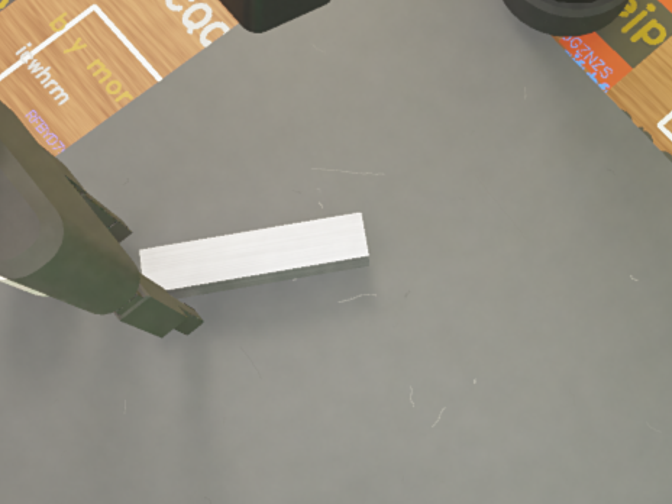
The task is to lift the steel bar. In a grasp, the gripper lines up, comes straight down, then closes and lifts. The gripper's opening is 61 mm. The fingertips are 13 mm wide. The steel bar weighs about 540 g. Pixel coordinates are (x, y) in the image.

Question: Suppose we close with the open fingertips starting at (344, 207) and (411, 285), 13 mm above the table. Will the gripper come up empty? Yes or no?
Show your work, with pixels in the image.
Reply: Way in: clear.
The fingers overlap it by 8 mm from their tips.
They only catch its edge, so the first finger pushes it aside.
Answer: Yes
